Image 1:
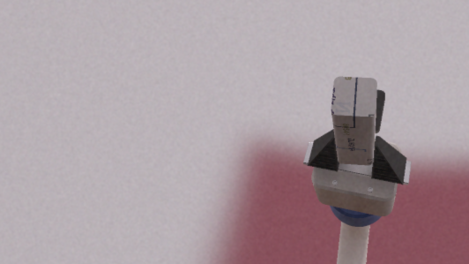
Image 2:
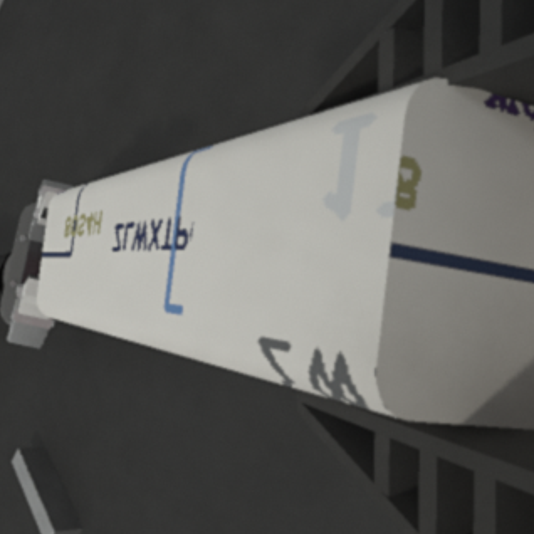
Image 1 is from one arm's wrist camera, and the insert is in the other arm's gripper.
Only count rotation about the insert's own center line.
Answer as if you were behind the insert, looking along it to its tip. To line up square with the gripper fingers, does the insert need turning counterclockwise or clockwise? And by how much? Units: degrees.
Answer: 7.4° counterclockwise
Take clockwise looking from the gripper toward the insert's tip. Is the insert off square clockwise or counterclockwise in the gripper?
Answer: clockwise
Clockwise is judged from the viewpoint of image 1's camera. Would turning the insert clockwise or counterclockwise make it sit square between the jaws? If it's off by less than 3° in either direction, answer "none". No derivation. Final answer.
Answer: clockwise
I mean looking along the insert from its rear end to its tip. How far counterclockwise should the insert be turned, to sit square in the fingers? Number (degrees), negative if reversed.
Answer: +7.4
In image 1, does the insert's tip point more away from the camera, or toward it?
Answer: toward
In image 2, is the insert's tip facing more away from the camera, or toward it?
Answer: away
